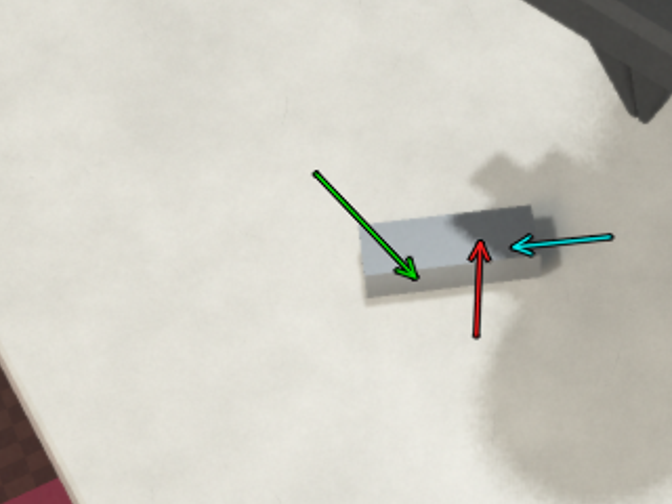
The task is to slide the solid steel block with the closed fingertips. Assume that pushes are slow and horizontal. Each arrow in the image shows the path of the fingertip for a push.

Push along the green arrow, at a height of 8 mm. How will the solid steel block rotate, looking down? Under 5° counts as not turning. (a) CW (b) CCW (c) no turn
b
